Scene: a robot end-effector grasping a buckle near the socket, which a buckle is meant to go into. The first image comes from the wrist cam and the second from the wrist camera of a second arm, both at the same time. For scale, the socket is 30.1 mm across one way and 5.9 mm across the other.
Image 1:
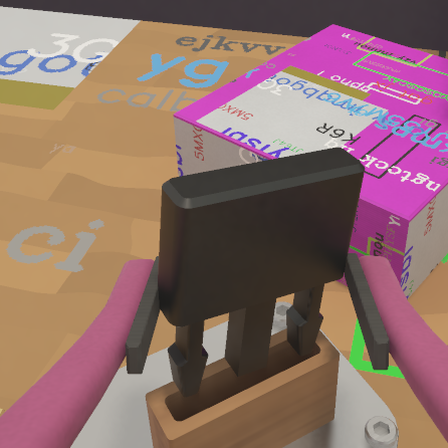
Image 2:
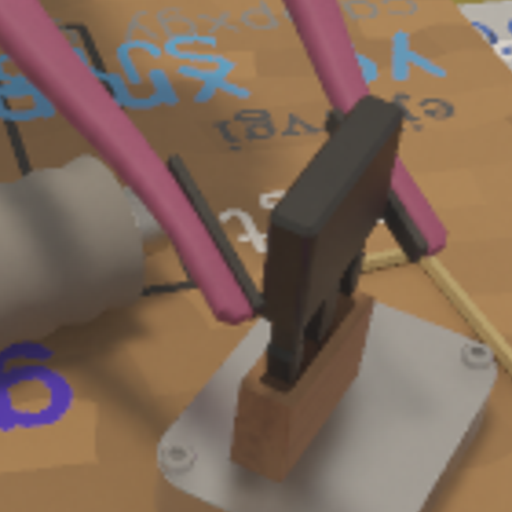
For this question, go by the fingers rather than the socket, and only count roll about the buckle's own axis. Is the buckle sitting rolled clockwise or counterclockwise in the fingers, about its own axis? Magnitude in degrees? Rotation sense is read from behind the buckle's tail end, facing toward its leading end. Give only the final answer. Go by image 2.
29° counterclockwise
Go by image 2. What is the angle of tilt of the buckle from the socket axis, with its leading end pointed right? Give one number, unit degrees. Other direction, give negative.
+1
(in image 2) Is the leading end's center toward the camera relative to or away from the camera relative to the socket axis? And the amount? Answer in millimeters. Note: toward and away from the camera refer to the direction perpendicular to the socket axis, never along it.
0 mm
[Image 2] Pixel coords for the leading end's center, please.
(312, 328)
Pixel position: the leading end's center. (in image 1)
(245, 364)
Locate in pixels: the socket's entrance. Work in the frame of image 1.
(245, 374)
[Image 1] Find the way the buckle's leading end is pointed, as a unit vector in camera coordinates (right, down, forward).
[-0.11, 0.88, 0.47]
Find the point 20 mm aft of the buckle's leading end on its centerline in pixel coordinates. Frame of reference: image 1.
(256, 275)
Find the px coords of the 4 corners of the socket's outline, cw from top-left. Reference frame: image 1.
(162, 398), (305, 330), (323, 351), (176, 423)
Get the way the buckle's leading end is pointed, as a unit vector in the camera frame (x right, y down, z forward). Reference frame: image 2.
[0.01, 0.58, 0.81]
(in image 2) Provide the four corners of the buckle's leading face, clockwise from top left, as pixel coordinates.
(333, 276), (358, 287), (290, 384), (264, 372)
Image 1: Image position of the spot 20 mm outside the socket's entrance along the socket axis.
(243, 295)
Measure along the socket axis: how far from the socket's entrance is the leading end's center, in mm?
3 mm
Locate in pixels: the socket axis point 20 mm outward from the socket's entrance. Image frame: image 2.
(326, 250)
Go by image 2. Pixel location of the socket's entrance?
(310, 339)
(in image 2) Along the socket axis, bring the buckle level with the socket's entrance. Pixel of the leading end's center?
(310, 339)
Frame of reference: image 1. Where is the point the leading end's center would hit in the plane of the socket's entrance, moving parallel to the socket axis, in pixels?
(245, 373)
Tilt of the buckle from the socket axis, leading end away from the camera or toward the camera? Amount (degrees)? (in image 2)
9° away
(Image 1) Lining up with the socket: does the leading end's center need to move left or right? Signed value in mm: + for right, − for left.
0
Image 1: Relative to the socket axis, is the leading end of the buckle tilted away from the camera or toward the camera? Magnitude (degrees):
6° toward
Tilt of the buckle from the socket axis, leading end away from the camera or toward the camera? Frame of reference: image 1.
Toward
